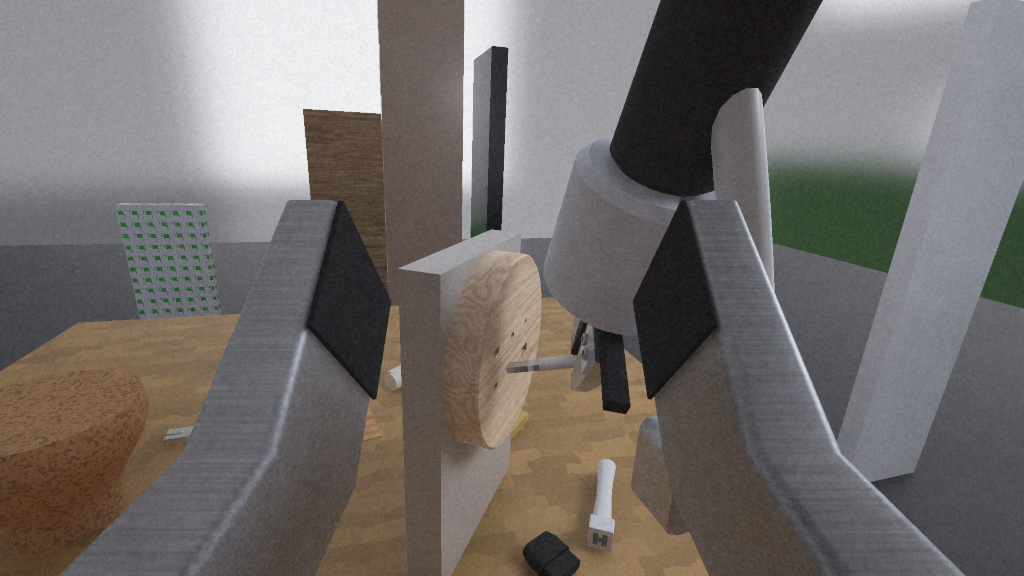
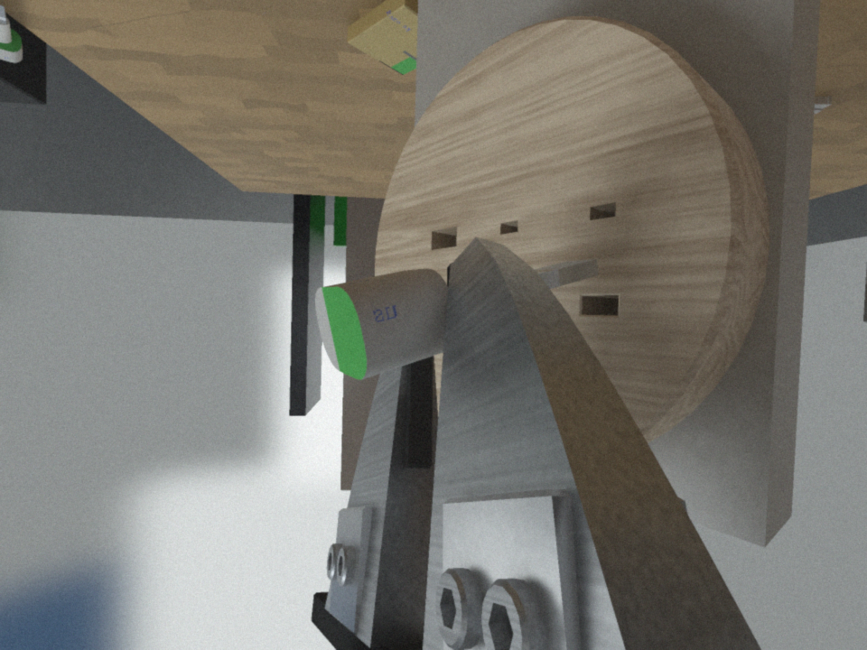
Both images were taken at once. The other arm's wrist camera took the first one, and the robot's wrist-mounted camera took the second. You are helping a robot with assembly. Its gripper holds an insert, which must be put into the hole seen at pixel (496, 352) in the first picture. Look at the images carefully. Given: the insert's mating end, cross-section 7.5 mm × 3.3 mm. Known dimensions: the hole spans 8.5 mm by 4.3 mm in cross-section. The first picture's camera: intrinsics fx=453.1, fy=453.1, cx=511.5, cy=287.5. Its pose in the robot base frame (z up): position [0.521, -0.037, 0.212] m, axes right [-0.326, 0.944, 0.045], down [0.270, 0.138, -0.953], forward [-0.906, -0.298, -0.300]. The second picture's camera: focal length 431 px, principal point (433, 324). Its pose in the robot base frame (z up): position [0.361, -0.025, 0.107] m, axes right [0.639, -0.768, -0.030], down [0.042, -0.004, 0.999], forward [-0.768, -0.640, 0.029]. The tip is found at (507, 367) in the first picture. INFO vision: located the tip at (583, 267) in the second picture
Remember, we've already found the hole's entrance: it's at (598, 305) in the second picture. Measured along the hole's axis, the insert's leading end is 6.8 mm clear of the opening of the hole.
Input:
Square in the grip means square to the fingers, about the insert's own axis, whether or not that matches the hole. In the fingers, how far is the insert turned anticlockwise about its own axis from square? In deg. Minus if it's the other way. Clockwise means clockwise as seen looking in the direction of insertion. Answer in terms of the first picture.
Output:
-27
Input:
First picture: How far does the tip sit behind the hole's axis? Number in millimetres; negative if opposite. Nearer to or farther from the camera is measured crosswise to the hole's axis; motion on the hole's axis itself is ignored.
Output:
3.5
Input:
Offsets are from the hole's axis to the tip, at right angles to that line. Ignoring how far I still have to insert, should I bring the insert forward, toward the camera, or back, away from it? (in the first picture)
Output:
I should bring it forward.
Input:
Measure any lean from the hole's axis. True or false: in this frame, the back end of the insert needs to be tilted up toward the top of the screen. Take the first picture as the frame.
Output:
False
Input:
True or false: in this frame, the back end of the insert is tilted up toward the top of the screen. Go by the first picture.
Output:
True
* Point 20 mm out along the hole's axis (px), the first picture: (532, 359)
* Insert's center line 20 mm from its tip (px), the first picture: (544, 364)
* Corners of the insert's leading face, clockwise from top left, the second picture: (567, 261), (597, 258), (599, 275), (569, 276)
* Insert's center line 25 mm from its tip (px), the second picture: (492, 291)
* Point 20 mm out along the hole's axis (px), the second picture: (543, 301)
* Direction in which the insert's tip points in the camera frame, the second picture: [0.83, -0.24, 0.51]
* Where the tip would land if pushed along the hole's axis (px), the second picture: (600, 270)
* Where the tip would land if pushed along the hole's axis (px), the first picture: (496, 365)
